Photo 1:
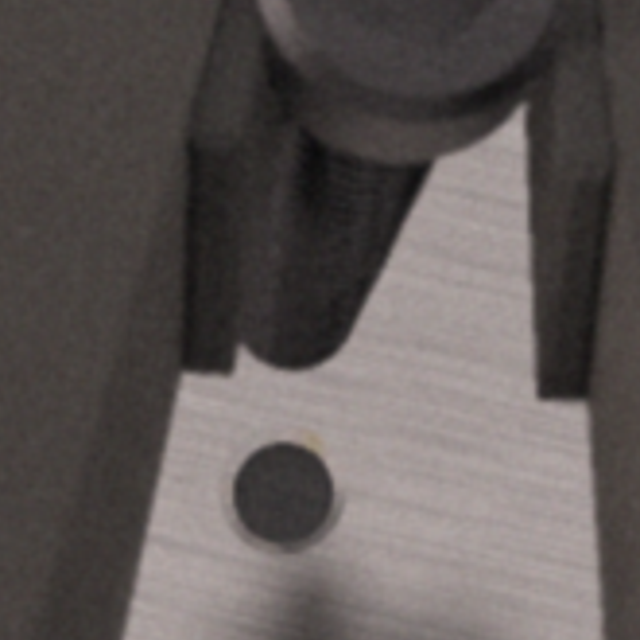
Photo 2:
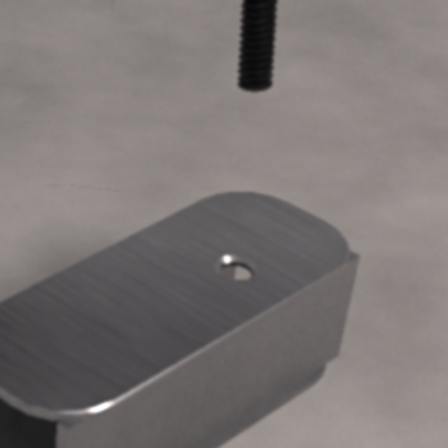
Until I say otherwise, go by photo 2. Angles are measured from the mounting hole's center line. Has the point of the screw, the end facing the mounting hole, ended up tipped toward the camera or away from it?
Toward the camera
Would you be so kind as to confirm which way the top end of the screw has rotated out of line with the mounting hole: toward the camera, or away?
Away
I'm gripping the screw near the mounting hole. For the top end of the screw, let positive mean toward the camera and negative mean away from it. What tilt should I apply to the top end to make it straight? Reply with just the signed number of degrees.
5
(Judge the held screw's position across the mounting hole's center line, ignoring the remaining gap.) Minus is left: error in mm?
-1.7 mm
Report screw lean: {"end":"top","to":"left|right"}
{"end":"top","to":"left"}
